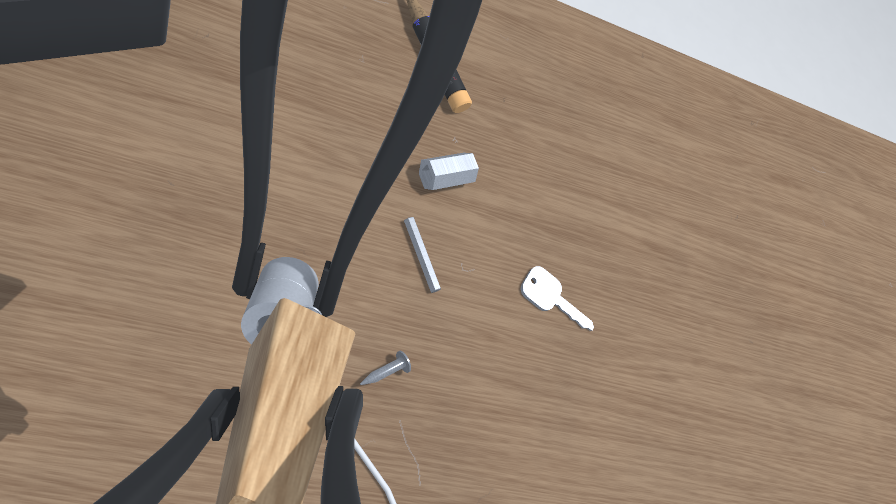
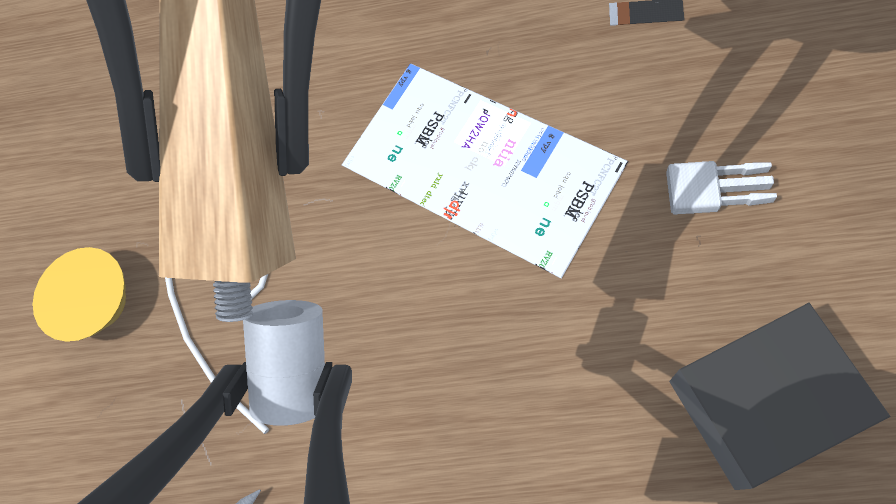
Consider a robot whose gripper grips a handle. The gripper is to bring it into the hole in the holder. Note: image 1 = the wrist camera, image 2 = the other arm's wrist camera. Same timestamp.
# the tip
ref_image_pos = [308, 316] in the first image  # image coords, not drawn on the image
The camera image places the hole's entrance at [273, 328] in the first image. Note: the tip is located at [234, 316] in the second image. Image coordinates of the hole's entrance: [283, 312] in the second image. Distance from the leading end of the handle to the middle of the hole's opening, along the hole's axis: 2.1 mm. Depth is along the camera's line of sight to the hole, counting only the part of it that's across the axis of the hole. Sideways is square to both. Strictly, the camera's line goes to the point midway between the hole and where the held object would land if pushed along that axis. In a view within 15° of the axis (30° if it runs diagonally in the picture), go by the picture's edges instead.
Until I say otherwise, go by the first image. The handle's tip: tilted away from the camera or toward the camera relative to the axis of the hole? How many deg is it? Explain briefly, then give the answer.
Tip at [308, 316]
50 mm back along its center line: [271, 457]
If it were straight, that would be at [269, 454]
The difference has a component of 2.9 px away from the camera
At about 3.28 px/mm, that's 2.9 / 3.28 = 0.9 mm
Its tail end leans asin(0.9 / 50) = 1° that way, so its tip points toward the camera
Final answer: Toward, 1°
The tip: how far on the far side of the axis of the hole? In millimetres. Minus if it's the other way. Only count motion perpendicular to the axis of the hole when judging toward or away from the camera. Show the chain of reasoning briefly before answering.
The first image: tip at [308, 316], hole at [273, 328]
The second image: tip at [234, 316], hole at [283, 312]
Let g be the gap along the axis, d the offset away from the first image's camera, and s the offset to the right in the first image
s ≈ 8.2 mm
In the first image it looks -5.9 mm out along the axis: 0.63 g + 0.78 d - 0.02 s = -5.9
In the second image it looks -0.1 mm out along the axis: 0.95 g + 0.31 d + 0.08 s = -0.1
Solving: g = 2.2 mm, d = -9.1 mm
Final answer: -9.1
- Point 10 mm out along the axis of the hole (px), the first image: [265, 351]
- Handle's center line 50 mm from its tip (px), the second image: [215, 79]
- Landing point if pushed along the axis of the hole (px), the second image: [235, 325]
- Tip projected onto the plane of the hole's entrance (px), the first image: [309, 311]
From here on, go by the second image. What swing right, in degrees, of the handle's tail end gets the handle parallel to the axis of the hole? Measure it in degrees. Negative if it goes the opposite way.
0
